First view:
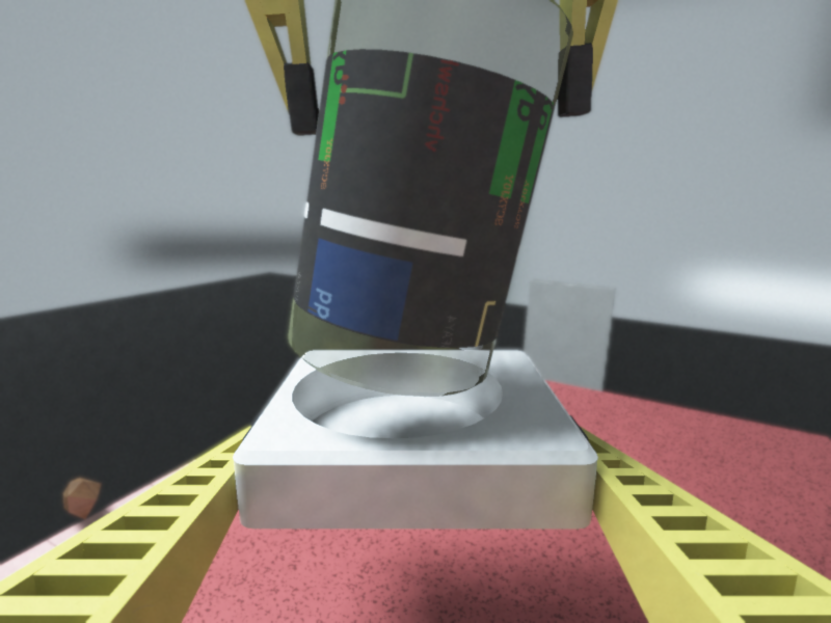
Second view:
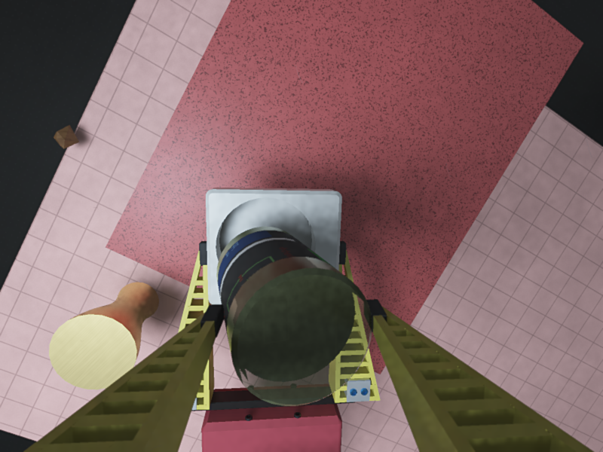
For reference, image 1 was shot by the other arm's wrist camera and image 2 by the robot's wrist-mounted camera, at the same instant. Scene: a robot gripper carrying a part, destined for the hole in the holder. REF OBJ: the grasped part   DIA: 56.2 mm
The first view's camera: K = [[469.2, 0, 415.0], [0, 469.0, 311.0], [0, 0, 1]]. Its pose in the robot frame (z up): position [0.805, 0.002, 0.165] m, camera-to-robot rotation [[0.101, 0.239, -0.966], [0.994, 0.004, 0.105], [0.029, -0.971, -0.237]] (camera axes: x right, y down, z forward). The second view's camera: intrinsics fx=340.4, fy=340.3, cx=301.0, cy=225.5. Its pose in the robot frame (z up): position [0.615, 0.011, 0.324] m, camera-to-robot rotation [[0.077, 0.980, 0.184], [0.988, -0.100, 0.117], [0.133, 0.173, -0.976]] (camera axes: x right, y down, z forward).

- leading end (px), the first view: [388, 354]
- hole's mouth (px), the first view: [398, 386]
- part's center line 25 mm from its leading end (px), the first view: [405, 268]
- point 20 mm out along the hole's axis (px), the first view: [397, 325]
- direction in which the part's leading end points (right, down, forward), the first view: [-0.19, 0.95, 0.24]
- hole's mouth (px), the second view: [266, 247]
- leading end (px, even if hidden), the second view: [263, 270]
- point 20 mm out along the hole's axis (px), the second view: [266, 255]
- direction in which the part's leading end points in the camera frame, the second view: [-0.30, -0.18, 0.94]
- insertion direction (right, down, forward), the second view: [-0.10, -0.18, 0.98]
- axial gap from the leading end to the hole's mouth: 14.4 mm
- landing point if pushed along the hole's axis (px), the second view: [263, 263]
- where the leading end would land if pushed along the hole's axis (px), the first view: [389, 401]
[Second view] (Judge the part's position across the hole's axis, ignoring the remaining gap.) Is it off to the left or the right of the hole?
left
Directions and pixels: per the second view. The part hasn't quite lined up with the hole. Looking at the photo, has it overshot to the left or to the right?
It has overshot to the left.
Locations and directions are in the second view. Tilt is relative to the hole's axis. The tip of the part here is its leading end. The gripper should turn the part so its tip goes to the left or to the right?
So the tip goes to the right.
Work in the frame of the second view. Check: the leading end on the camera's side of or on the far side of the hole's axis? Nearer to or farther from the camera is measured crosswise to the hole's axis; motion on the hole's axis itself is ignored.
far side
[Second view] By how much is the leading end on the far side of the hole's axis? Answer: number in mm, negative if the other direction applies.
11.2
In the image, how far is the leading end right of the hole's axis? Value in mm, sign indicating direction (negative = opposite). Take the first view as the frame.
-2.6
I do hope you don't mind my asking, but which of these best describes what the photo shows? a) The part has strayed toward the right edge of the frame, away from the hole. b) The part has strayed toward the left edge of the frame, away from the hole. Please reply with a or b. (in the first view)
b
